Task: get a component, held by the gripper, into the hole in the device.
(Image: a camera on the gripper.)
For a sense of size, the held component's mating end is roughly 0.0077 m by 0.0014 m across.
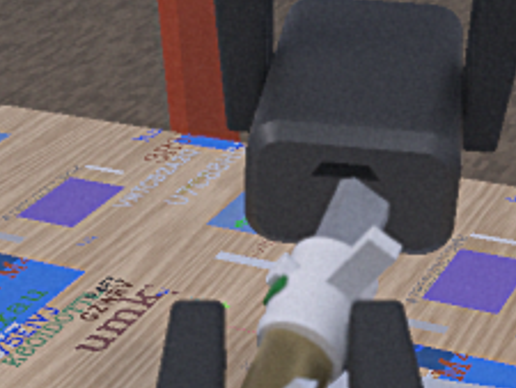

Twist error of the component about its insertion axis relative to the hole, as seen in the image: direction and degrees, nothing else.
clockwise 33°
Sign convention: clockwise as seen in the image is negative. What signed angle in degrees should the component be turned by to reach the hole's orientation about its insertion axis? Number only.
33
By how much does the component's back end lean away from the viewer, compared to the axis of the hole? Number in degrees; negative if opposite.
9
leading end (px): [368, 193]
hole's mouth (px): [345, 171]
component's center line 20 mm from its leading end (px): [325, 292]
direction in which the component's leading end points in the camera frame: [0.31, -0.64, 0.71]
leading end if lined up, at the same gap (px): [341, 191]
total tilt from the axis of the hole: 13 degrees
